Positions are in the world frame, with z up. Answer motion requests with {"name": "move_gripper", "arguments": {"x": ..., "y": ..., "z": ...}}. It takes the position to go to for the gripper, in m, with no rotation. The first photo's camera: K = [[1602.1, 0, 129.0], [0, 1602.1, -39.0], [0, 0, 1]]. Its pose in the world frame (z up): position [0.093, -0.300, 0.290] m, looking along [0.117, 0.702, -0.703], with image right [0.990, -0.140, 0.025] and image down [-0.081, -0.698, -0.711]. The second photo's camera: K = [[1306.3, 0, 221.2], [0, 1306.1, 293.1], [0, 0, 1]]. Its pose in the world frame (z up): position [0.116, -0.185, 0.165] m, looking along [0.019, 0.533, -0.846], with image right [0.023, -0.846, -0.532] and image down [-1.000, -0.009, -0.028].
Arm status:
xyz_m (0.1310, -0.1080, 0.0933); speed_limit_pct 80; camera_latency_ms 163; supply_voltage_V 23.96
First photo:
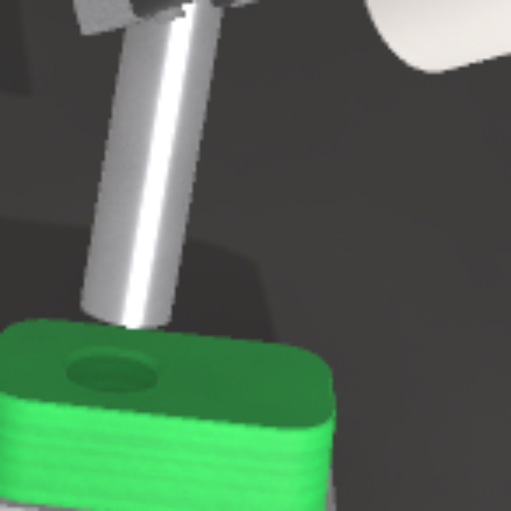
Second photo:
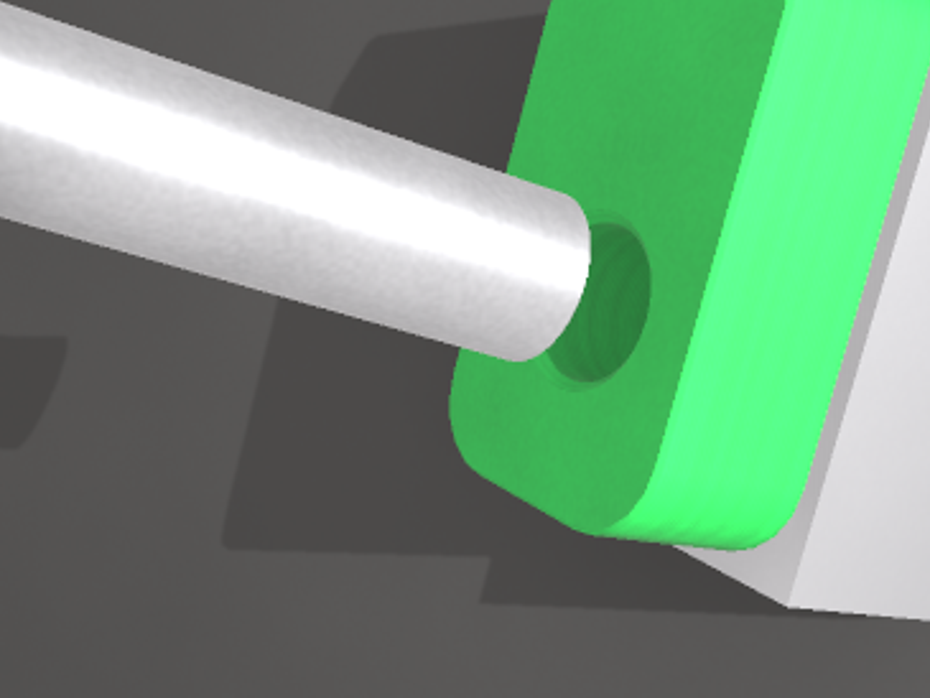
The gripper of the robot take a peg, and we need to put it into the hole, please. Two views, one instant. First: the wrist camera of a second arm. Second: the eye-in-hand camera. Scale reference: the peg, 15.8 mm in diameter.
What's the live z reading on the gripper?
0.0933 m
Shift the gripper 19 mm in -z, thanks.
{"name": "move_gripper", "arguments": {"x": 0.1310, "y": -0.1080, "z": 0.0743}}
